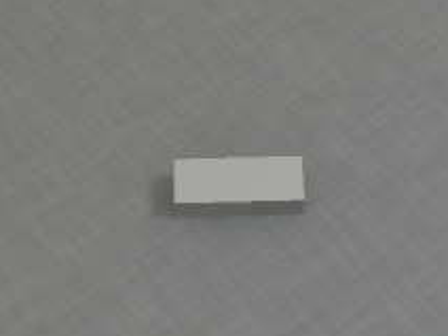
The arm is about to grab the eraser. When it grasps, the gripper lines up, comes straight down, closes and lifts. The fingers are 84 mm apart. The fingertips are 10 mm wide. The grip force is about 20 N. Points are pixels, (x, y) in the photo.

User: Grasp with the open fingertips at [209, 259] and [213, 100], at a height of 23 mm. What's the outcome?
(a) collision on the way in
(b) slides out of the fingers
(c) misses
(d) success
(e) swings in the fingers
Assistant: c
